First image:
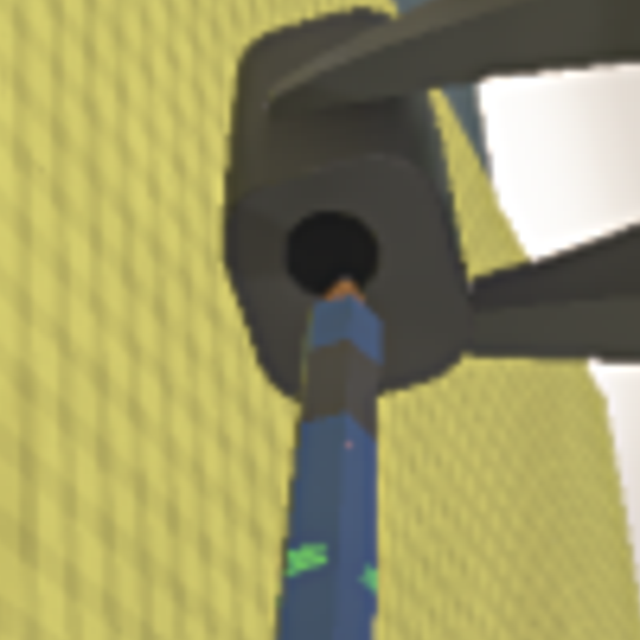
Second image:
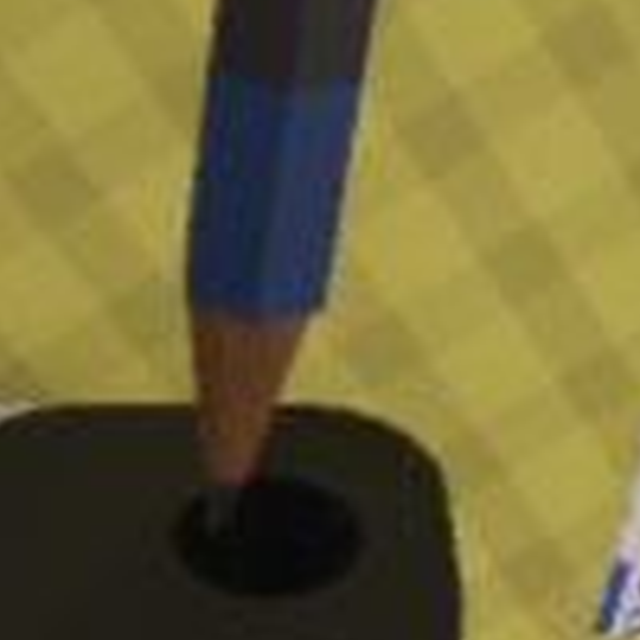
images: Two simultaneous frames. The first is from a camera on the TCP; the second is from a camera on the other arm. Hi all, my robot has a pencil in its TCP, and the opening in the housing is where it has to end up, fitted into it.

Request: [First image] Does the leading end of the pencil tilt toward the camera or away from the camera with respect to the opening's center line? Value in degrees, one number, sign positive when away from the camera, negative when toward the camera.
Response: 6
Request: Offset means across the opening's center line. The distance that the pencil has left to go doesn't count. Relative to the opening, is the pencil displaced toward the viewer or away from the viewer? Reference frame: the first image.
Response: Away from the viewer
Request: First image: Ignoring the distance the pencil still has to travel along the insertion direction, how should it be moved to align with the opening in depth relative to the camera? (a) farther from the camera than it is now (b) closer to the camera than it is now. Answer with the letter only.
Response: b
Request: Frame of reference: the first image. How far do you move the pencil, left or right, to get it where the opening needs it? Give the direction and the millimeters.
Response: 1.5 mm left
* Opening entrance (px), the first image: (331, 256)
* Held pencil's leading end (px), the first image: (345, 279)
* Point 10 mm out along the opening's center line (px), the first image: (332, 292)
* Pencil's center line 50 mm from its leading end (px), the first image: (334, 453)
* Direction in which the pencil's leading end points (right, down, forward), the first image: [0.03, -0.35, 0.94]
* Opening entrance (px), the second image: (267, 528)
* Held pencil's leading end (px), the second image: (216, 526)
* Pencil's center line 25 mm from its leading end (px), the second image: (272, 148)
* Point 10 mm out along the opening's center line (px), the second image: (271, 391)
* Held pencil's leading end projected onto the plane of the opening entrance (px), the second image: (216, 538)
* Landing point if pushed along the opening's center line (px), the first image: (345, 276)
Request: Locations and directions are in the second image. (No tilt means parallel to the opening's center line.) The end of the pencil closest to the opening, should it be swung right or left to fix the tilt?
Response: It should be swung right.
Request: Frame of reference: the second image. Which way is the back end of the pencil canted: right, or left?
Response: It's canted right.
